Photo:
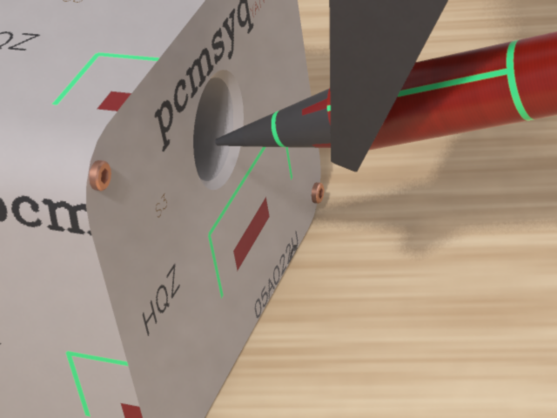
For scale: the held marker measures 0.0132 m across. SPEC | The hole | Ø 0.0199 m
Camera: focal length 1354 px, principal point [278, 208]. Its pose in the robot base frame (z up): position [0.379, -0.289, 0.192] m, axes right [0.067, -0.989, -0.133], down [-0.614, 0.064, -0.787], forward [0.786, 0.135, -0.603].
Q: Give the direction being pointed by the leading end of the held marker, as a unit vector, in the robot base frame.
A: [0.23, 0.93, -0.29]
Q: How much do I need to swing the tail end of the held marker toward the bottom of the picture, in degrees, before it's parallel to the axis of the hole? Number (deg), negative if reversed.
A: 15
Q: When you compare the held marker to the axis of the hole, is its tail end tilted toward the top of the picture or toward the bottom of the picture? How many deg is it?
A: up, 15°
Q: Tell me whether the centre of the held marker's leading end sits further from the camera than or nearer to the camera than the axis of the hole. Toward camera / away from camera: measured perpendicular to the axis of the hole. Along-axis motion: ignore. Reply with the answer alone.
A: nearer
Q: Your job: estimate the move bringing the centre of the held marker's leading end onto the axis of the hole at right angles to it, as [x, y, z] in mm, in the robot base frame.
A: [7.3, -2.2, -2.9]
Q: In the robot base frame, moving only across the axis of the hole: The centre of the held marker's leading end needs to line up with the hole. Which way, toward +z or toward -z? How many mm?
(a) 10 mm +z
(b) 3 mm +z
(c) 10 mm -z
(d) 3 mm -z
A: d
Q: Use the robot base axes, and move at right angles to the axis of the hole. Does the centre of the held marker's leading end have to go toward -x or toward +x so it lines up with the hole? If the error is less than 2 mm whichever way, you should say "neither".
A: +x
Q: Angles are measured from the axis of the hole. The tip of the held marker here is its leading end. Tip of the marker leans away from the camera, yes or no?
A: Yes
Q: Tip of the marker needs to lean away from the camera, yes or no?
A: No
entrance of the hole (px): [219, 130]
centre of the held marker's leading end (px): [217, 142]
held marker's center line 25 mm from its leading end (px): [337, 117]
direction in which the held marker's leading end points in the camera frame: [-0.86, 0.15, 0.48]
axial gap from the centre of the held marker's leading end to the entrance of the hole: 3 mm
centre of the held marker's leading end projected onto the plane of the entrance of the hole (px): [200, 140]
